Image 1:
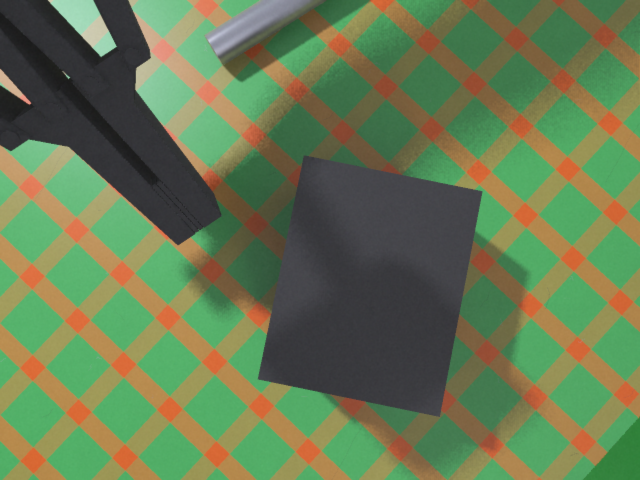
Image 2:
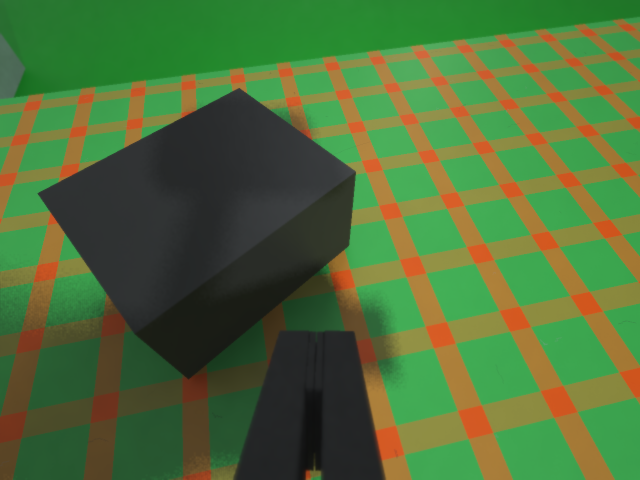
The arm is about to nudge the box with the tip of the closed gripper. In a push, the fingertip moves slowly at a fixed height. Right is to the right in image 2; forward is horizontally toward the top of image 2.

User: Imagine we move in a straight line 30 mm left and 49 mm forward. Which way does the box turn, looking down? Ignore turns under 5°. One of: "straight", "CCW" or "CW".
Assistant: straight
